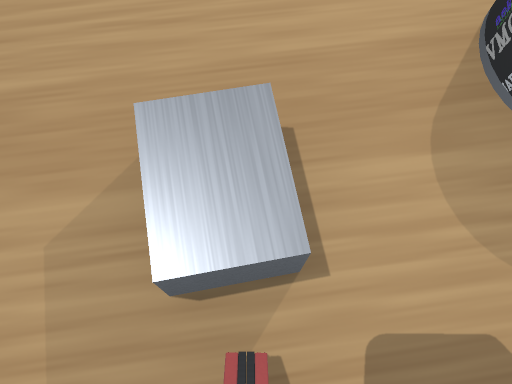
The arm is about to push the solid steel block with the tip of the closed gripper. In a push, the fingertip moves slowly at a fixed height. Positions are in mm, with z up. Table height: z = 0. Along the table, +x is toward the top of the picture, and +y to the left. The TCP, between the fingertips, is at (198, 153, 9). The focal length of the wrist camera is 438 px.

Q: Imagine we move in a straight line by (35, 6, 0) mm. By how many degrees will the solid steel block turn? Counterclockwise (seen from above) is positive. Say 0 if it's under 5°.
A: 0

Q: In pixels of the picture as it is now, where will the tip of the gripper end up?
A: (227, 247)

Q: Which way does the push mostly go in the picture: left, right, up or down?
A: up
